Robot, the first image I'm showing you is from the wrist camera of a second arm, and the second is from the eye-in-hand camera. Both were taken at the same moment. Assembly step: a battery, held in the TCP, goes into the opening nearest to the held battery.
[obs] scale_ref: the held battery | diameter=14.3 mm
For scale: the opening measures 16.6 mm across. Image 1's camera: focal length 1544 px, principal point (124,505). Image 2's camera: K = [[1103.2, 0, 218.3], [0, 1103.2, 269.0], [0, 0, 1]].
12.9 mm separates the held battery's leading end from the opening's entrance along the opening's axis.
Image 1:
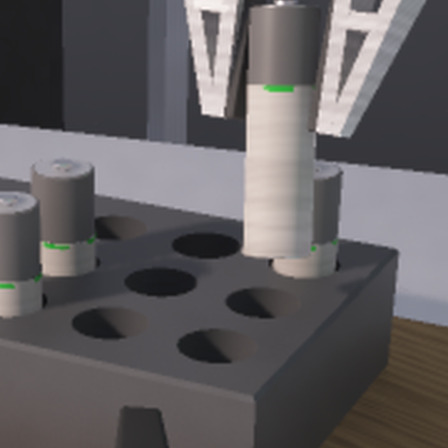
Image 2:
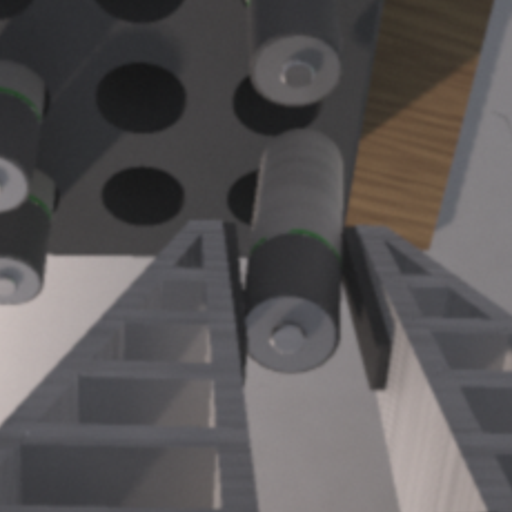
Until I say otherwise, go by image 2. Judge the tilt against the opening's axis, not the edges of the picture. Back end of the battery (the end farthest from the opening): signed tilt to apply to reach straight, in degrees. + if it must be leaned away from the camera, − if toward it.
15°
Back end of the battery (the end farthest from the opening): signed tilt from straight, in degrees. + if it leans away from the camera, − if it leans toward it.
-15°
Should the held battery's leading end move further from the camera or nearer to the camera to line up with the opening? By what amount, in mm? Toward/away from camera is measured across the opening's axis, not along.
nearer, 4.0 mm
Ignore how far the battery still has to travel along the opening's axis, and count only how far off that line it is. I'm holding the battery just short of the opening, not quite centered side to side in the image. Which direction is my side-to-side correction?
Leftward.
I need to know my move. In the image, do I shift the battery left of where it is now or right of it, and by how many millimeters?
Left of it, 3.3 mm
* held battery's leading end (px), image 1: (277,255)
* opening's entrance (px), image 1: (263,302)
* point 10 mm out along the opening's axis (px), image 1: (265,259)
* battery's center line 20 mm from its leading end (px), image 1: (280,158)
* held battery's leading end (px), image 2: (302,164)
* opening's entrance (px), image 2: (277,101)
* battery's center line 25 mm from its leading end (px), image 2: (296,239)
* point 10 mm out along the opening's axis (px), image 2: (280,138)
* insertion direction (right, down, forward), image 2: [-0.01, -0.75, 0.67]
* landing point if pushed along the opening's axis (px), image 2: (297,117)
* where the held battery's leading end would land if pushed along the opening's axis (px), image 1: (273,311)
